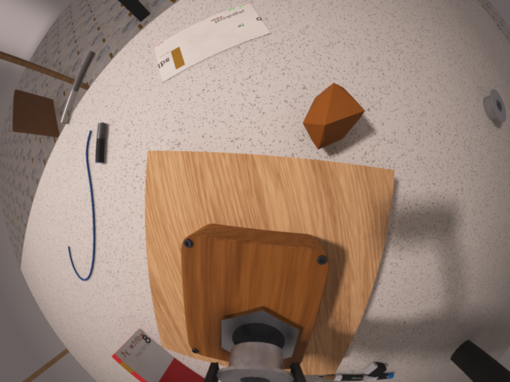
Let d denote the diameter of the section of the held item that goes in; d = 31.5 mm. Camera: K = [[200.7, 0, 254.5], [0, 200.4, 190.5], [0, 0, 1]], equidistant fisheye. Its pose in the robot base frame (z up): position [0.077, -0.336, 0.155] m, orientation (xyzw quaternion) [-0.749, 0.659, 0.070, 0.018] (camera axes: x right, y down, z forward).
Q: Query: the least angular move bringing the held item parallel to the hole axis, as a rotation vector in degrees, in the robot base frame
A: [-5, 14, 0]
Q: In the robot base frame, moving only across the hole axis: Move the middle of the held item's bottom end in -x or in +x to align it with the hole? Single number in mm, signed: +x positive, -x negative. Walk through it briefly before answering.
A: Move right ≈ -0.5 mm, along [0.03, -1.00, 0.00]
Move away from the camera ≈ -7.3 mm, along [-1.00, -0.03, 0.00]
x: -0.5 × 0.03 + -7.3 × -1.0 = 7.3 mm
Answer: 7.3
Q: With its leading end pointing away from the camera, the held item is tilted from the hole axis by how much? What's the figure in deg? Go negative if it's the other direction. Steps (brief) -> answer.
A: Leading end at [256, 353]
10 mm back along its center line: [255, 366]
If it were straight, that would be at [254, 365]
The difference has a component of 2.2 px away from the camera
At about 0.91 px/mm, that's 2.2 / 0.91 = 2.4 mm
Its rear end leans asin(2.4 / 10) = 14° that way, so its leading end points towards the camera
Answer: -14
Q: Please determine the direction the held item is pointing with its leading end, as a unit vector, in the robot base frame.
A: [0.24, 0.09, -0.97]
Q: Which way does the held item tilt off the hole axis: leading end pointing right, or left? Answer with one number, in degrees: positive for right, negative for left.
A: -5
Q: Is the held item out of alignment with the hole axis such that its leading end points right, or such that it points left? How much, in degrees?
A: 5° left
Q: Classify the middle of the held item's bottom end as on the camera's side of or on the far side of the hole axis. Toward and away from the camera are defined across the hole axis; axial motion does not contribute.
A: Far side
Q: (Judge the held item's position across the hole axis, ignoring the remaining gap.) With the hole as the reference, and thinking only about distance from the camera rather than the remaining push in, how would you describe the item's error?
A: Further from the camera than the target
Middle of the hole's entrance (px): [258, 341]
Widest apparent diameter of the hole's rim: 53 px
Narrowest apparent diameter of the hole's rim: 33 px
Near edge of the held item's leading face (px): [259, 342]
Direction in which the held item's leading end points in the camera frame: [0.06, -0.31, 0.95]
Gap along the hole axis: 4.2 mm
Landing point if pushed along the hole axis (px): [257, 348]
